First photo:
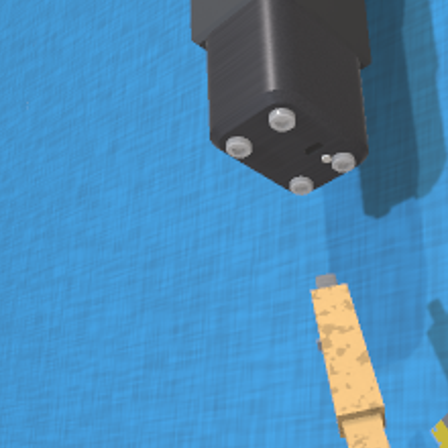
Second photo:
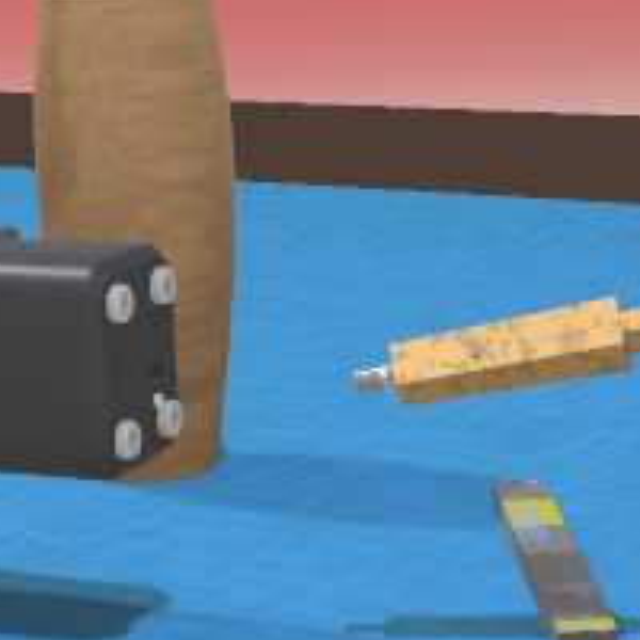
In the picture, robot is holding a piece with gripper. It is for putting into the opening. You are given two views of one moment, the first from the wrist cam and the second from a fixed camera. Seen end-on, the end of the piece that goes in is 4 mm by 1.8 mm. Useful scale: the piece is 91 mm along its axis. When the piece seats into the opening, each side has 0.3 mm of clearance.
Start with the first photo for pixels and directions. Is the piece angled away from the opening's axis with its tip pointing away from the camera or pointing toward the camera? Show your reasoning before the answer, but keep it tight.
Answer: If it were straight, the piece would be seen about 63° from end-on
It's seen about 44° from end-on
Its back end leans 63 - 44 = 19° toward the camera, so its tip points away from the camera
Final answer: away
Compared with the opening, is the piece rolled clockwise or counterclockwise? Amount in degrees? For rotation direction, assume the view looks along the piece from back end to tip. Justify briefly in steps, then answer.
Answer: Across its tip, its midline runs from (315, 279) to (335, 275)
Matched to the opening, that would run from (317, 283) to (332, 271)
So it's rolled about 37° clockwise
Final answer: clockwise, 37°
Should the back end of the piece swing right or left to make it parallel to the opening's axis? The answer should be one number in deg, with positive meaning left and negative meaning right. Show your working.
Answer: Tip at (325, 277)
30 mm back along its center line: (356, 400)
If it were straight, that would be at (337, 427)
The difference has a component of 20.0 px right
At about 5.72 px/mm, that's 20.0 / 5.72 = 3.5 mm
Its back end leans asin(3.5 / 30) = 7° that way, so its tip points left
Final answer: +7
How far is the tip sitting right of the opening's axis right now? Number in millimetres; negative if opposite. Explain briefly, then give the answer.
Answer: Tip at (325, 277), opening at (313, 149)
Gap along the axis ≈ 29.0 mm
Pushed straight in, it lands at (314, 148)
Its miss has a component of 0.5 px right
Scale that way ≈ 4.94 px/mm
Offset = 0.5 / 4.94 = 0.1 mm
Final answer: +0.1
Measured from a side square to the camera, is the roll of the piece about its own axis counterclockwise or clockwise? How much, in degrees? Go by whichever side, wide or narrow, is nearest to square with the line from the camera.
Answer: Unclear from this view: somewhere between 17° clockwise and 21° counterclockwise. I'd look again from closer, or from another side.
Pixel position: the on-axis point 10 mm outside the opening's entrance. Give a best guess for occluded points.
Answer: (317, 191)
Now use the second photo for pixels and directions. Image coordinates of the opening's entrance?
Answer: (155, 371)
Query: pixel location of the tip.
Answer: (356, 383)
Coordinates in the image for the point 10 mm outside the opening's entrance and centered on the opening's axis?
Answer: (223, 376)
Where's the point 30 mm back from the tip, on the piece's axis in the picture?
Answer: (587, 340)
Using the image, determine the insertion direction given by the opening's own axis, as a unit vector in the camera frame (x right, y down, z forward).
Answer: [-0.89, -0.01, 0.46]
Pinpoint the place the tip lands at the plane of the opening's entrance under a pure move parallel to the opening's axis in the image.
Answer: (156, 371)
